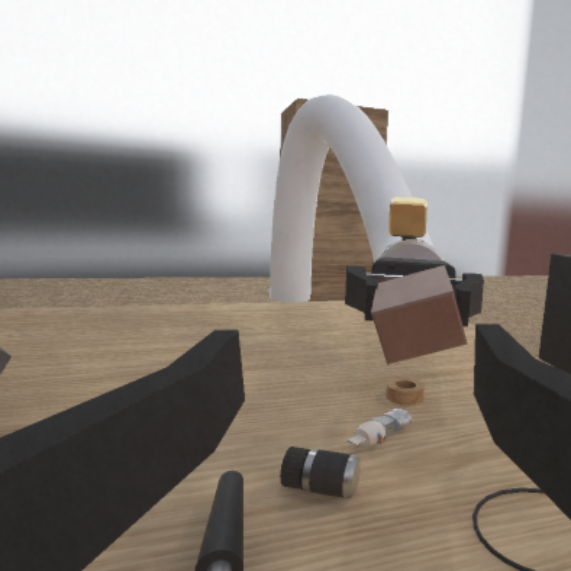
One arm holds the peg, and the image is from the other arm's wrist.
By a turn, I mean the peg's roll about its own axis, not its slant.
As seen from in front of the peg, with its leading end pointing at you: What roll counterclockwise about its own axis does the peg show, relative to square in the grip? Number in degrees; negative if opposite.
19
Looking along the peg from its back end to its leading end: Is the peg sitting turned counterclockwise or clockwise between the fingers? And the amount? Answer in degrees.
19° clockwise
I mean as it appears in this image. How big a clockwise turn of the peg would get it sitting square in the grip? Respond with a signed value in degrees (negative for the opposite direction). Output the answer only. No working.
19
